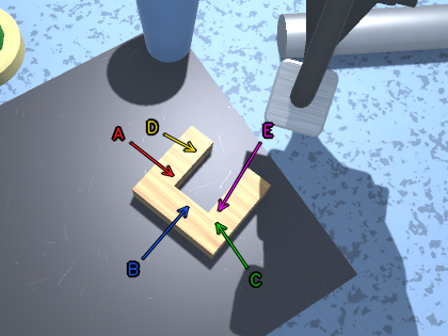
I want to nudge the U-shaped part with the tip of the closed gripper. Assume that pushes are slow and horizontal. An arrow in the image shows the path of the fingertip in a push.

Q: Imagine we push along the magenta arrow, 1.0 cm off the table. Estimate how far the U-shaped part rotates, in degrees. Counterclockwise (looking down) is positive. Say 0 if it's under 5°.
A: -32
